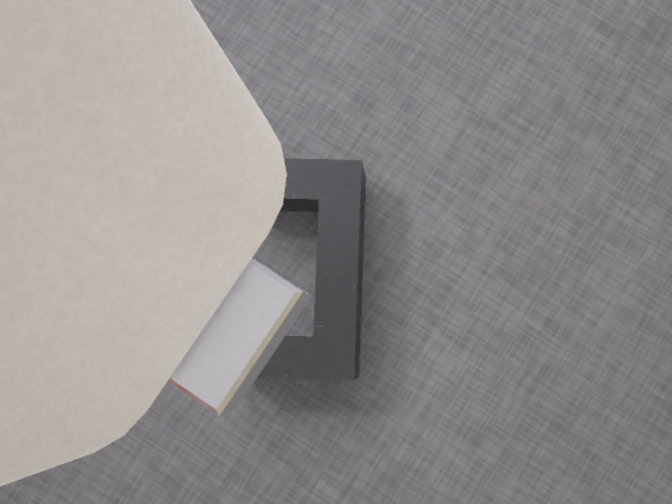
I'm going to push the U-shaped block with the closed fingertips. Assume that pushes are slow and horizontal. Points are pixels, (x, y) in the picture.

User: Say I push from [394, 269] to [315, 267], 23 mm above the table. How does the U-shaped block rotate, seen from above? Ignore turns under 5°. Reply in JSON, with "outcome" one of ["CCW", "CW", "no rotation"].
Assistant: {"outcome": "no rotation"}
